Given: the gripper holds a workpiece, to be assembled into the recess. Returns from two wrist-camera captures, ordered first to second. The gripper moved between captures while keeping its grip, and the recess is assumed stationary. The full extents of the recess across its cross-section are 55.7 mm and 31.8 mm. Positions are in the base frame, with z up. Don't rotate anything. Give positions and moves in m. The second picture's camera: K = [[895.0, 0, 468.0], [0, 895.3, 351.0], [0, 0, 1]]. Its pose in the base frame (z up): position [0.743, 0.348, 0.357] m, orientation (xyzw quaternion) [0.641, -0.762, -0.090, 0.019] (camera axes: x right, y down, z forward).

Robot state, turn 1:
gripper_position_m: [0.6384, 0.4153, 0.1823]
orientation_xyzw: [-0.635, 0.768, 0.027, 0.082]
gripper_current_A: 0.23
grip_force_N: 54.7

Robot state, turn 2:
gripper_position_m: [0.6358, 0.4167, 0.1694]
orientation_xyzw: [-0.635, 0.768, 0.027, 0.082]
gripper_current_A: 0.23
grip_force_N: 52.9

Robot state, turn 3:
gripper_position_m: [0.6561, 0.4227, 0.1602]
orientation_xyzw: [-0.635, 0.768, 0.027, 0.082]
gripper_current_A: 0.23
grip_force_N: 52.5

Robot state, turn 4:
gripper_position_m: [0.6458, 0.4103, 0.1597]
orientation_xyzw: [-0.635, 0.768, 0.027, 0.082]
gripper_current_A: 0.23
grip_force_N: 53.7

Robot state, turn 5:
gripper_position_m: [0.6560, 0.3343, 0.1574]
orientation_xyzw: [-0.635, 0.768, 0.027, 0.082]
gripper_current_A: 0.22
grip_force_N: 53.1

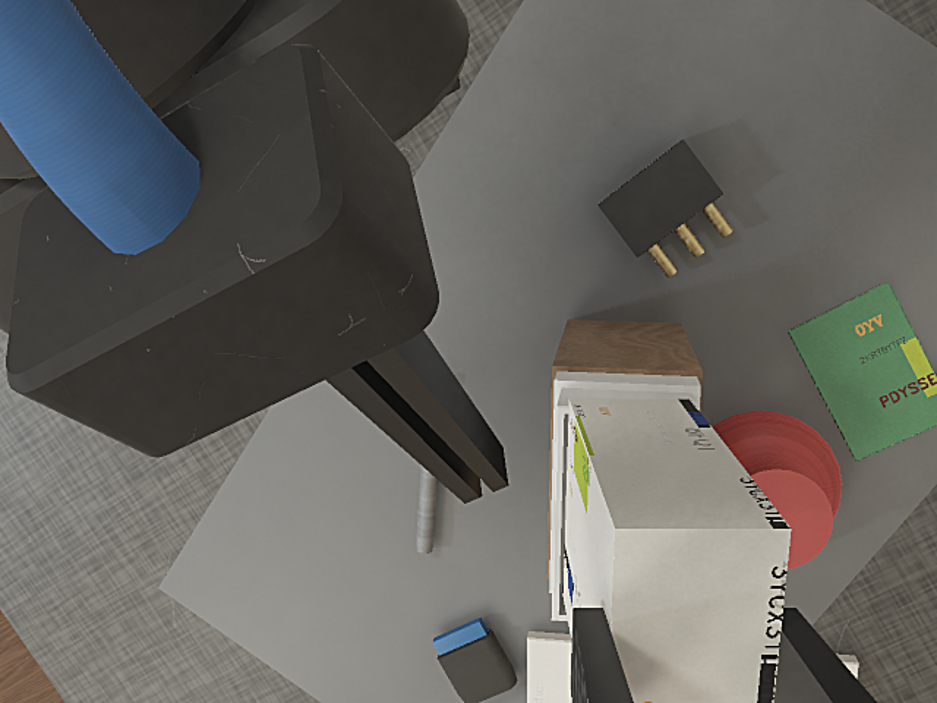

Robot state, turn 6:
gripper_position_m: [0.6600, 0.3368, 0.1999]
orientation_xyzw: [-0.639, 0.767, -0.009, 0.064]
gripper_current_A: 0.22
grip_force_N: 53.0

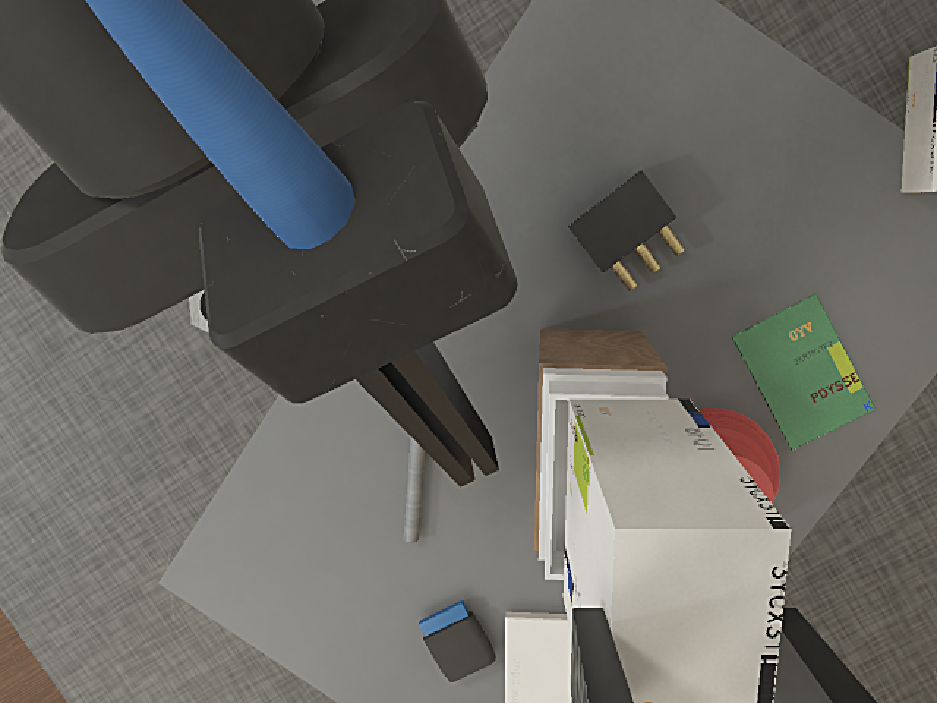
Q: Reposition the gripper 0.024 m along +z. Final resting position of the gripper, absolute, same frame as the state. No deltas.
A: [0.6600, 0.3368, 0.2239]
